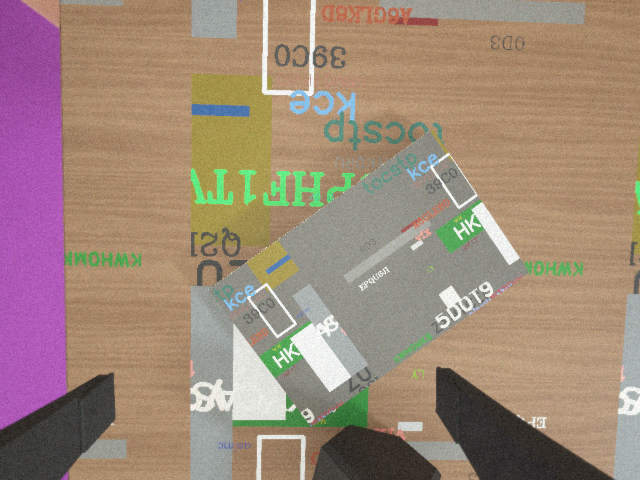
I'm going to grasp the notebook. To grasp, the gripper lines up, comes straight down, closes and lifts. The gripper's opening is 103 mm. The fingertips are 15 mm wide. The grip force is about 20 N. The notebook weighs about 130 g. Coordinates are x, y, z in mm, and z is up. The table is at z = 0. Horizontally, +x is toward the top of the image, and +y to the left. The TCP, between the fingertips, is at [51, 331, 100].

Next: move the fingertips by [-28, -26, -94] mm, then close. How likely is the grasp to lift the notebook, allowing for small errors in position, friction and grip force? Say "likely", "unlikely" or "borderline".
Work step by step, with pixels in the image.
Open fingertips: [242, 369] and [429, 365]
Their height above the table: 6 mm
Way in: clear.
The fingers overlap it by 6 mm from their tips.
They meet a corner or a slope.
That's too steep for friction to hold.
Answer: unlikely

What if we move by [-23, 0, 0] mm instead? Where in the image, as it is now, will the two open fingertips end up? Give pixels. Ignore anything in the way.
[117, 465] and [434, 457]

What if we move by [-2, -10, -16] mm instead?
[162, 382] and [449, 376]
